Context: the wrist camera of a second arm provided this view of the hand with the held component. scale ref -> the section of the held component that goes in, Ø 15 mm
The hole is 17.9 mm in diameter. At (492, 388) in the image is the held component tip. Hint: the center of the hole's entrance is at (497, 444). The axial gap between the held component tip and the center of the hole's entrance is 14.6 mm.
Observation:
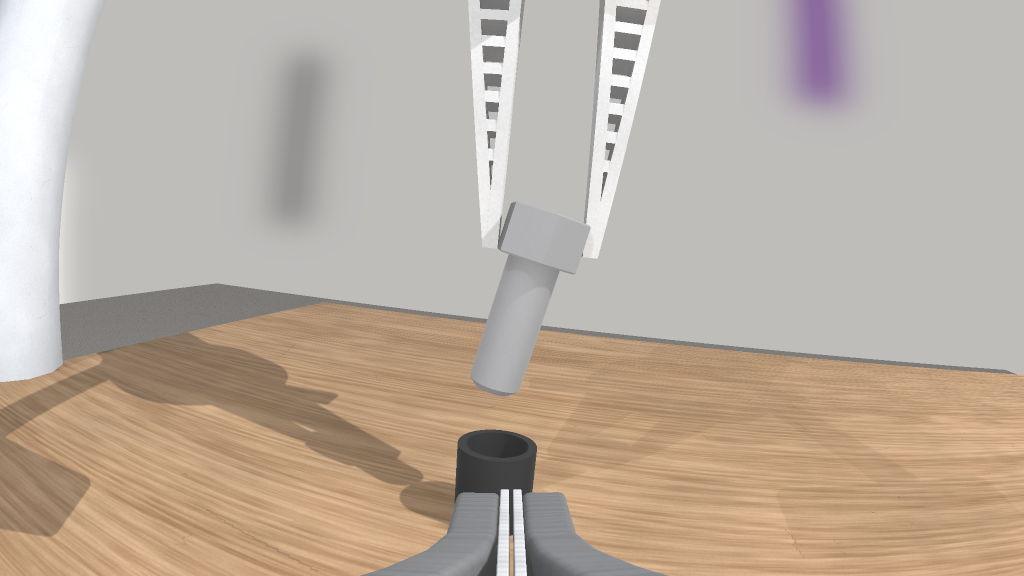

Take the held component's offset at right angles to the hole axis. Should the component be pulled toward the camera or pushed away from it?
pulled
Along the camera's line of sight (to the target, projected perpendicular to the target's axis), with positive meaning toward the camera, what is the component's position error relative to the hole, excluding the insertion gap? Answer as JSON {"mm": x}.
{"mm": -6.9}
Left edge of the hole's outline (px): (466, 441)
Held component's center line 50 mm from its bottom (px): (547, 221)
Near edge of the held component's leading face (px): (491, 393)
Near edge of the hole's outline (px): (496, 457)
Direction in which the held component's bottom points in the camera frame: [-0.31, 0.95, 0.10]
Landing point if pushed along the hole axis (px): (489, 434)
